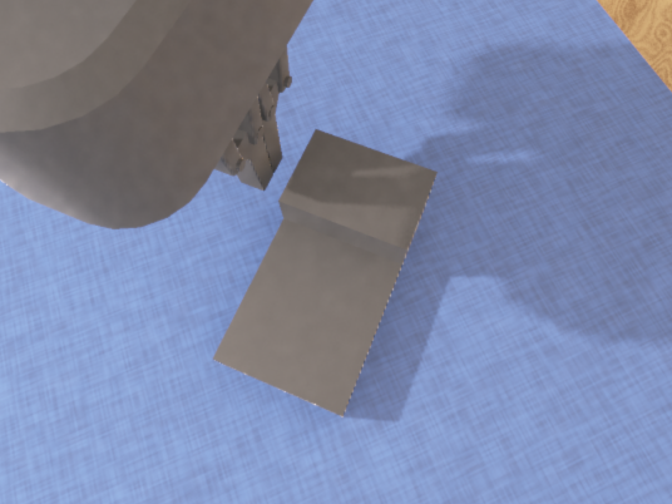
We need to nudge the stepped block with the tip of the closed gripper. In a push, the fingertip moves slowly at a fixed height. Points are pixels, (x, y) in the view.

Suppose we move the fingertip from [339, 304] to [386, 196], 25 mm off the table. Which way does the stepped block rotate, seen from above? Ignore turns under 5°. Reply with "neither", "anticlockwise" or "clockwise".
anticlockwise
